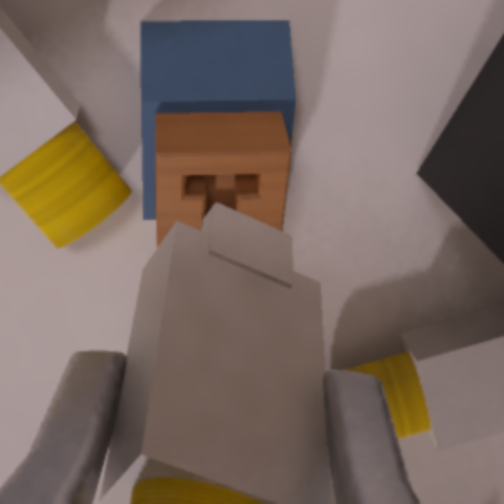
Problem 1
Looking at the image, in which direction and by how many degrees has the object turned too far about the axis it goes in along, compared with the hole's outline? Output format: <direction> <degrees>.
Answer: clockwise 26
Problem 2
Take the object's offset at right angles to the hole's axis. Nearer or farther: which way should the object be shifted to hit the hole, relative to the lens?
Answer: Farther
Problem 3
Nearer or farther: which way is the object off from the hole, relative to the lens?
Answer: Nearer
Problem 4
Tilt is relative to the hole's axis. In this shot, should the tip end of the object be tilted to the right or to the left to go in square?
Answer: It should be tilted to the left.
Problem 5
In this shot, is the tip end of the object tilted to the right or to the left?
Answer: It's tilted to the right.
